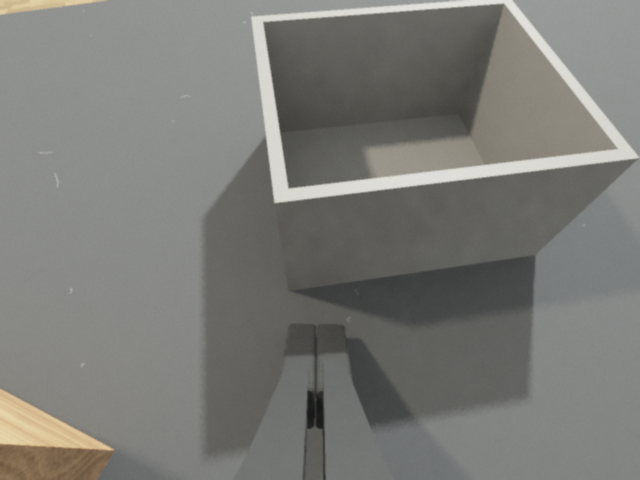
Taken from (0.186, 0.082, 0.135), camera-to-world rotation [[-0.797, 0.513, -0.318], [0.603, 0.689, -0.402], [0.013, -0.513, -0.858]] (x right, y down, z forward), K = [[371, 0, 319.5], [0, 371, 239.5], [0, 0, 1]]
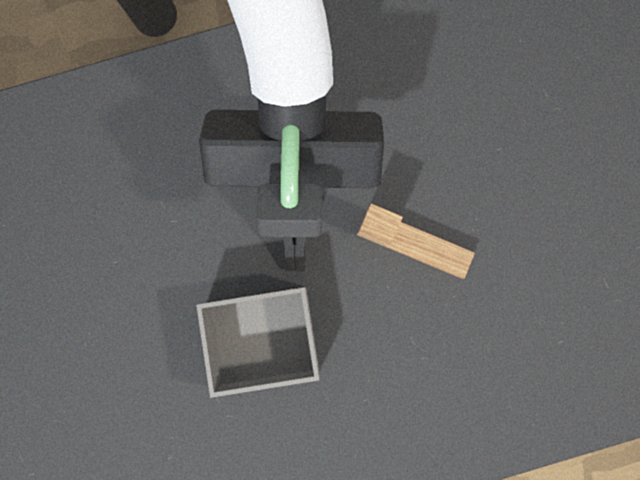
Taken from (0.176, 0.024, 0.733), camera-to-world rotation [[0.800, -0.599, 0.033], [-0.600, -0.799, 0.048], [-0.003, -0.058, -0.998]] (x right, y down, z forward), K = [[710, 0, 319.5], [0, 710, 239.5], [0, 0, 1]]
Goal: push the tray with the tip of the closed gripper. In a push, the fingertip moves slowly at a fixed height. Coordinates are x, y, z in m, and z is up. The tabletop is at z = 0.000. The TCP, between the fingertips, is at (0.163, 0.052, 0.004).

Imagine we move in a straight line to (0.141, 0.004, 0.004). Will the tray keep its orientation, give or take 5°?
No
